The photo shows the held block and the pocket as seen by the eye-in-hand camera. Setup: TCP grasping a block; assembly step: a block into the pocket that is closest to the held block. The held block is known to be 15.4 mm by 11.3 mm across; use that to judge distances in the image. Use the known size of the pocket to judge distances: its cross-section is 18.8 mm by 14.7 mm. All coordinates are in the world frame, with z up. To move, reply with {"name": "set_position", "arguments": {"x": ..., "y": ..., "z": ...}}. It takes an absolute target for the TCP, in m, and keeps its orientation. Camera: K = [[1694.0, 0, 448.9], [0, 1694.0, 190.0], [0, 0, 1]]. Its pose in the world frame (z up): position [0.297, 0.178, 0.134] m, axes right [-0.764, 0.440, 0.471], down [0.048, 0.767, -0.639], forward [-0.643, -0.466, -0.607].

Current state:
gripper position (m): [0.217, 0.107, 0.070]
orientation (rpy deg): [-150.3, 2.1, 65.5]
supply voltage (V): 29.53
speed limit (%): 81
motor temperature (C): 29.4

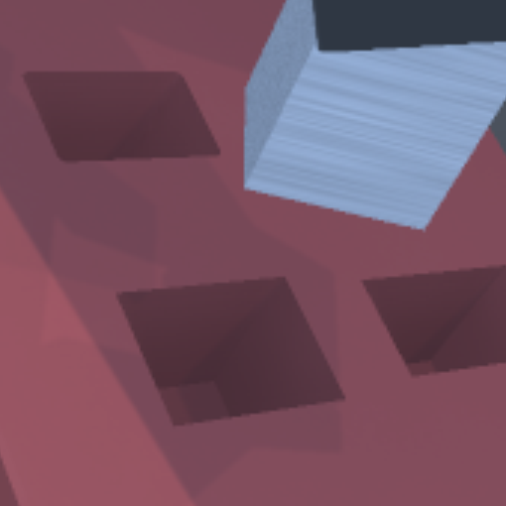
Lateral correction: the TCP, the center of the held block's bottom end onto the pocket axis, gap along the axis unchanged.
{"name": "set_position", "arguments": {"x": 0.214, "y": 0.107, "z": 0.070}}
